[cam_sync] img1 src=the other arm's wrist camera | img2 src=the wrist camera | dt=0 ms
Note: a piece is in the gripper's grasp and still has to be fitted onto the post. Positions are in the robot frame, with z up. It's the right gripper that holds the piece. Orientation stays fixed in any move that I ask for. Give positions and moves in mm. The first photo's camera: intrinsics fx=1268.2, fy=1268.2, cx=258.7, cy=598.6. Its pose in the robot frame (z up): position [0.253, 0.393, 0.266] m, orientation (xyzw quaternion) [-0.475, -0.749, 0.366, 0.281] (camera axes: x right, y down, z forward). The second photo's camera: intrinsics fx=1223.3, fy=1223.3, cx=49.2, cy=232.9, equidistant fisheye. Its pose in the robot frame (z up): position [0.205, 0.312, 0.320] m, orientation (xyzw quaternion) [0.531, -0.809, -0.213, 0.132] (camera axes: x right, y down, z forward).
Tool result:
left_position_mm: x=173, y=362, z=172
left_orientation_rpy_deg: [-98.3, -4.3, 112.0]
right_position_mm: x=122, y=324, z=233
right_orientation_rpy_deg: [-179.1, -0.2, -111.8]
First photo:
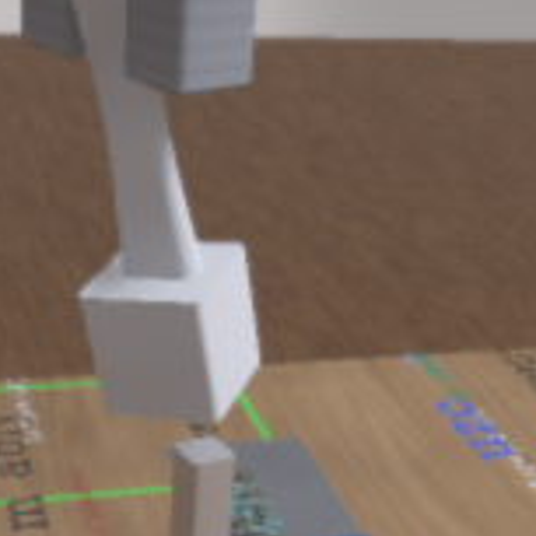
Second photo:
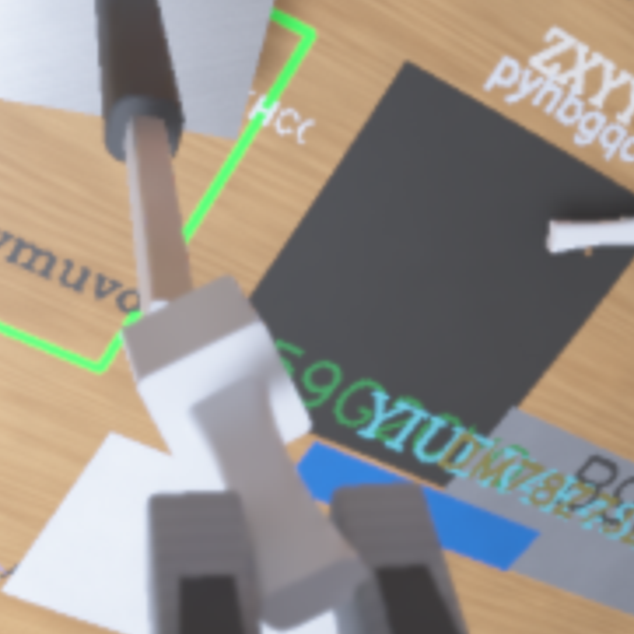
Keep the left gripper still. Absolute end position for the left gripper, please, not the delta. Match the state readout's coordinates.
x=173, y=362, z=172

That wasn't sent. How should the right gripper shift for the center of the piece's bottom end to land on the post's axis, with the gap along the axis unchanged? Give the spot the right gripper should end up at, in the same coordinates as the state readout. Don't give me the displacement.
x=122, y=327, z=233
